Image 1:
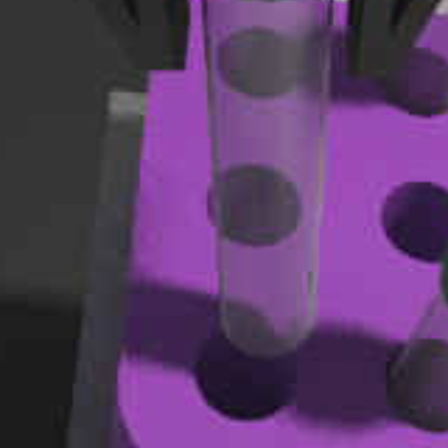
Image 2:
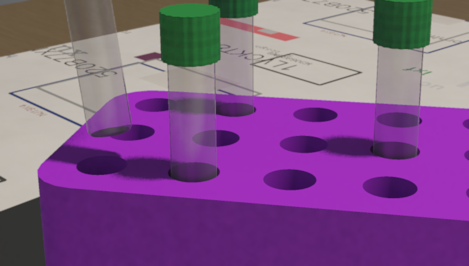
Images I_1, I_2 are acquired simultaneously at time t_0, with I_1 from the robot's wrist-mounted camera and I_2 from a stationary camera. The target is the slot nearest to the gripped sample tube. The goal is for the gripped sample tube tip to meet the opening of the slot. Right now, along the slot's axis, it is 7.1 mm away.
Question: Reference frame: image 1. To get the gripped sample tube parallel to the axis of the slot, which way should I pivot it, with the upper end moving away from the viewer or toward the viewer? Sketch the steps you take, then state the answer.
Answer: Tip at (268, 319)
30 mm back along its center line: (267, 154)
If it were straight, that would be at (315, 180)
The difference has a component of 12.0 px away from the viewer
At about 9.2 px/mm, that's 12.0 / 9.2 = 1.3 mm
Its upper end leans asin(1.3 / 30) = 2° that way, so its tip points toward the viewer
Answer: toward
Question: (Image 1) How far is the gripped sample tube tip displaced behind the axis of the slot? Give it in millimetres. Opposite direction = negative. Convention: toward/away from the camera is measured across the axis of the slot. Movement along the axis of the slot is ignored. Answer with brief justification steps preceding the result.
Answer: Image 1: tip at (268, 319), slot at (246, 371)
Image 2: tip at (110, 131), slot at (101, 165)
Let g be the gap along the axis, d the offset away from image 1's camera, and s the offset to the right in image 1
s ≈ 0.3 mm
In image 1 it looks 6.2 mm out along the axis: 0.4 g + 0.92 d = 6.2
In image 2 it looks 7.6 mm out along the axis: 0.93 g + 0.3 d - 0.23 s = 7.6
Solving: g = 7.1 mm, d = 3.7 mm
Answer: 3.7
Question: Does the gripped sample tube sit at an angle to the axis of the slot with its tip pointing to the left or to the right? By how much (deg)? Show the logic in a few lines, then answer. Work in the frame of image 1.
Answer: Tip at (268, 319)
30 mm back along its center line: (267, 154)
If it were straight, that would be at (315, 180)
The difference has a component of 54.2 px to the left
At about 10.97 px/mm, that's 54.2 / 10.97 = 4.9 mm
Its upper end leans asin(4.9 / 30) = 9° that way, so its tip points to the right
Answer: right, 9 deg
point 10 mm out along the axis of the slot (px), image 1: (258, 335)
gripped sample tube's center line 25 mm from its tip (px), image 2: (92, 25)
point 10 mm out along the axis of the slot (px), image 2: (99, 124)
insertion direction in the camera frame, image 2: [0.01, 0.94, 0.35]
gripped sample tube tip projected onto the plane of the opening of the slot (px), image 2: (112, 160)
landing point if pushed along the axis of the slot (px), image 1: (259, 344)
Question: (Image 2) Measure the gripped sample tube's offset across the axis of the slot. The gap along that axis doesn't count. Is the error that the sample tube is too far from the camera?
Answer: Yes
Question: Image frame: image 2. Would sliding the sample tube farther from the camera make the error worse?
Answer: Yes
